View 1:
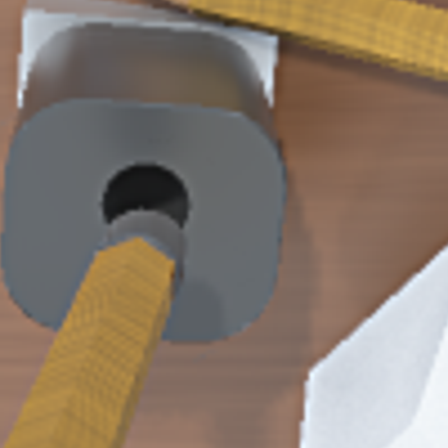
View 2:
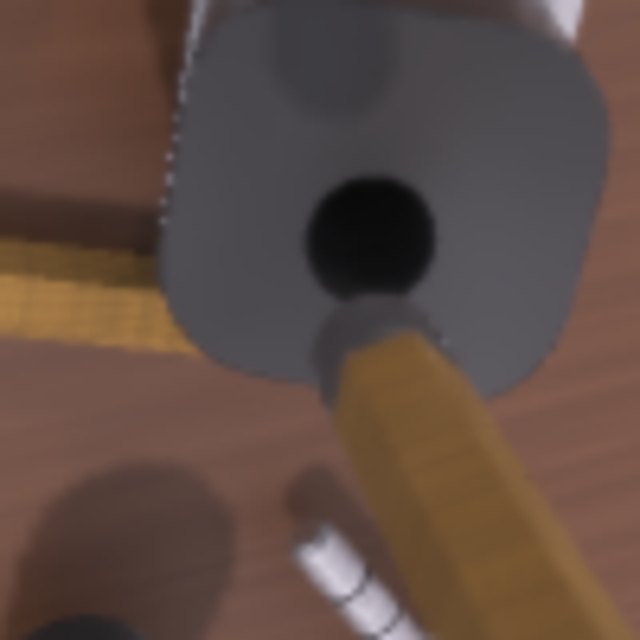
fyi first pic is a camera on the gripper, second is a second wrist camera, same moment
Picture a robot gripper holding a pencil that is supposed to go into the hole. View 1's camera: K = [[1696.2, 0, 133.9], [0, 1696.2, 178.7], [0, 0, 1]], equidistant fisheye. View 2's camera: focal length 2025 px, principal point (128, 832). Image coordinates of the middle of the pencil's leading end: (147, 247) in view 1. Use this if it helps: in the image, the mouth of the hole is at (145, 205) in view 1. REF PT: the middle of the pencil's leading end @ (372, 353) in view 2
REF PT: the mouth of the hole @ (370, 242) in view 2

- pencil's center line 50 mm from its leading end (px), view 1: (69, 437)
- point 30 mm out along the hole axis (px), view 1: (146, 290)
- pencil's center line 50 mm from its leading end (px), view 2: (521, 625)
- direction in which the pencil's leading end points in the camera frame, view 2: [-0.07, -0.52, 0.85]
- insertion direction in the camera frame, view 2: [0.07, -0.51, 0.86]
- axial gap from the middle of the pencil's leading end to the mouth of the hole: 23.3 mm
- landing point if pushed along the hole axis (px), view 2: (365, 273)
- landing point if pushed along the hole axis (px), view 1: (146, 185)

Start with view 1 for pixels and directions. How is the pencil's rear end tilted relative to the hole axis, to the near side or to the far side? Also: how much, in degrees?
0°

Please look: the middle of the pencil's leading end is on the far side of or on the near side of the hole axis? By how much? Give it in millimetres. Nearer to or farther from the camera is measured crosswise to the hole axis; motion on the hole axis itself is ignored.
near side, 2.8 mm

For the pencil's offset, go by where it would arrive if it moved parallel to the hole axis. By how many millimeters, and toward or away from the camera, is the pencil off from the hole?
2.8 mm toward the camera.

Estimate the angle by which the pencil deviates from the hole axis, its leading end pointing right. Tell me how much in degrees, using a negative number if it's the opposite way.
8

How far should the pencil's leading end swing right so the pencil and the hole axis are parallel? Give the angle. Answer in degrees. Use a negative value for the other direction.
-8
